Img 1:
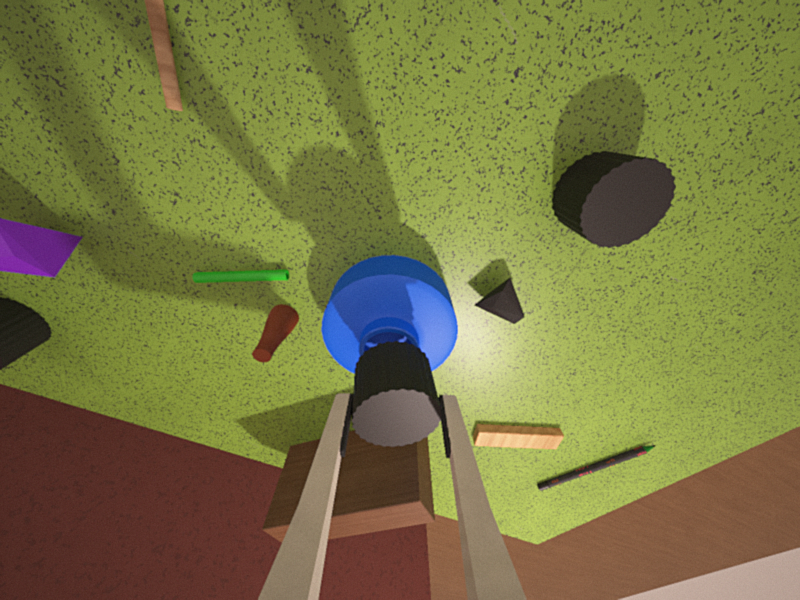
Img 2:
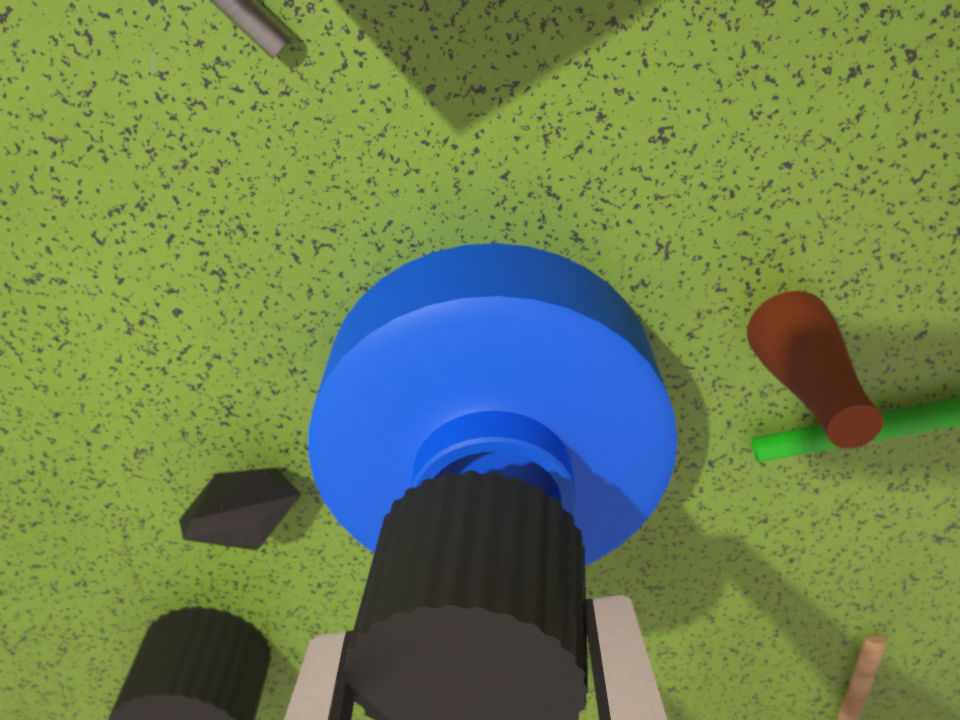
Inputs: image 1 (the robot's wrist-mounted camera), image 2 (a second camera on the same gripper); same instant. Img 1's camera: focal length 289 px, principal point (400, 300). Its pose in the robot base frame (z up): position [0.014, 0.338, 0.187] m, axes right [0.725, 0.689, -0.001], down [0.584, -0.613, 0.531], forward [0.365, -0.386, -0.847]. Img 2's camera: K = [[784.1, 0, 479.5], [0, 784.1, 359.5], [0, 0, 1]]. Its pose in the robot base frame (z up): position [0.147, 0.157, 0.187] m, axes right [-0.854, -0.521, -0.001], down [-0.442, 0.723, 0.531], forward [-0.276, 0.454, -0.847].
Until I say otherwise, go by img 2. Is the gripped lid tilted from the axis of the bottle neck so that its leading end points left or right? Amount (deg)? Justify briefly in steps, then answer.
Leading end at (481, 548)
30 mm back along its center line: (464, 685)
If it were straight, that would be at (481, 684)
The difference has a component of 16.8 px left
At about 6.13 px/mm, that's 16.8 / 6.13 = 2.7 mm
Its tail end leans asin(2.7 / 30) = 5° that way, so its leading end points right
Answer: 5° right
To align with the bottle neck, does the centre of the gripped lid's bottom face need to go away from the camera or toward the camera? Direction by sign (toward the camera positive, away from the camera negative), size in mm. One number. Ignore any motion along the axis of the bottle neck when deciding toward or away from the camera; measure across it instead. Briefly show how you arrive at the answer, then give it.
Img 2: leading end at (481, 548), bottle neck at (493, 505)
Img 1: leading end at (392, 370), bottle neck at (389, 352)
Let g be the gap along the axis, d the offset away from img 2's camera, and s the offset to the right in img 2
s ≈ -2.4 mm
In img 2 it looks 8.3 mm out along the axis: 0.68 g + 0.74 d + 0.01 s = 8.3
In img 1 it looks 9.3 mm out along the axis: 0.67 g - 0.73 d - 0.11 s = 9.3
Solving: g = 12.9 mm, d = -0.6 mm
Answer: -0.6
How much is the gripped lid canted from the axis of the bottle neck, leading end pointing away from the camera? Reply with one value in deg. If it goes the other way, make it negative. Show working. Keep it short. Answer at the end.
Leading end at (481, 548)
30 mm back along its center line: (464, 685)
If it were straight, that would be at (481, 684)
The difference has a component of 2.1 px away from the camera
At about 3.85 px/mm, that's 2.1 / 3.85 = 0.5 mm
Its tail end leans asin(0.5 / 30) = 1° that way, so its leading end points toward the camera
Answer: -1
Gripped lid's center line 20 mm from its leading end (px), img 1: (395, 401)
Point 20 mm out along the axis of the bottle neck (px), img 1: (387, 378)
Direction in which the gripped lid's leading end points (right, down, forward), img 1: [-0.09, -0.53, 0.84]
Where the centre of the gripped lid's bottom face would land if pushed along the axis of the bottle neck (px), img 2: (481, 503)
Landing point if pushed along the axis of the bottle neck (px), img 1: (393, 353)
